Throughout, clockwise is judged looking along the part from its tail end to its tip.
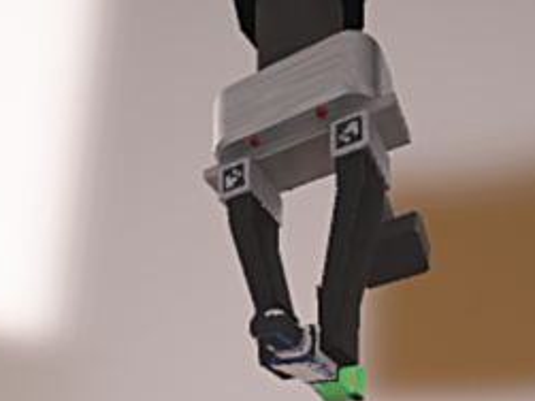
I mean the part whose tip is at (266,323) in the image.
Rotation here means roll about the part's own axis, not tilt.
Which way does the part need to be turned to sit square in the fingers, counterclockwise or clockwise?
Clockwise

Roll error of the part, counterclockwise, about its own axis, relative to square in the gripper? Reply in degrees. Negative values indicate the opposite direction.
6
